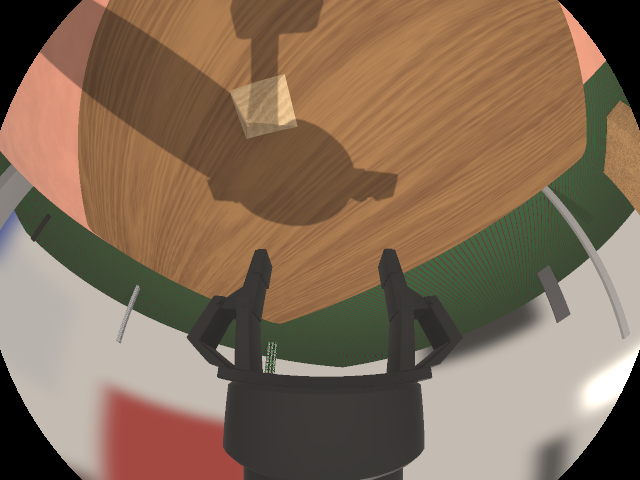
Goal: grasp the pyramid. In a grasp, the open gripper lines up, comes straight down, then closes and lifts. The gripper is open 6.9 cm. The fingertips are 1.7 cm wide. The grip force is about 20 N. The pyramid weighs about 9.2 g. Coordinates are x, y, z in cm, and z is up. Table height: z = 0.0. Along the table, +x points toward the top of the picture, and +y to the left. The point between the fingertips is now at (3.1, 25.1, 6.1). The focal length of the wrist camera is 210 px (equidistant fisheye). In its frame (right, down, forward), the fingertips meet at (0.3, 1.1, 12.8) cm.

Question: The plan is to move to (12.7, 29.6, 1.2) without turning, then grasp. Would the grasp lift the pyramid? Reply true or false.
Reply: false

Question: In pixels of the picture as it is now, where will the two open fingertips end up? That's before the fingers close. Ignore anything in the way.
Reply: (195, 93) and (307, 73)
